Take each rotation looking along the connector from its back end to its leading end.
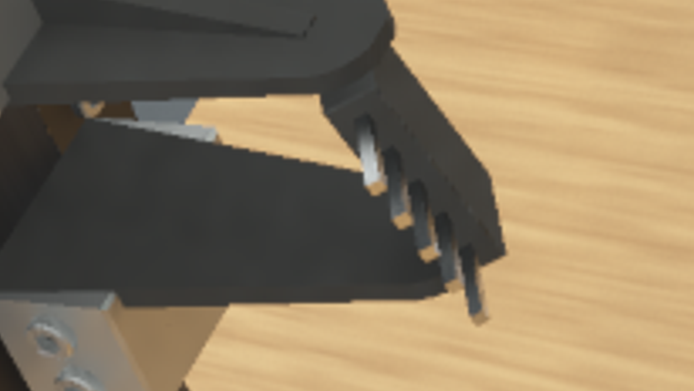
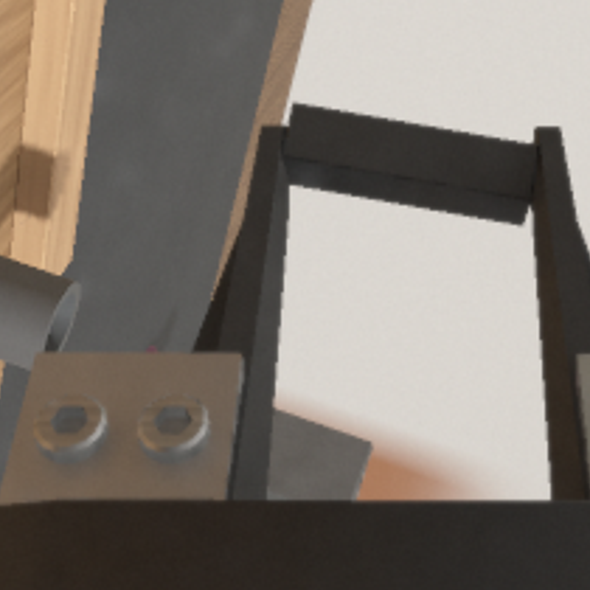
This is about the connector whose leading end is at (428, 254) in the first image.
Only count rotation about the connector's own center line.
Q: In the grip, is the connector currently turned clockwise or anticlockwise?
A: Clockwise
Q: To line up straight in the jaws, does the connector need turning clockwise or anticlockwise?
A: Anticlockwise
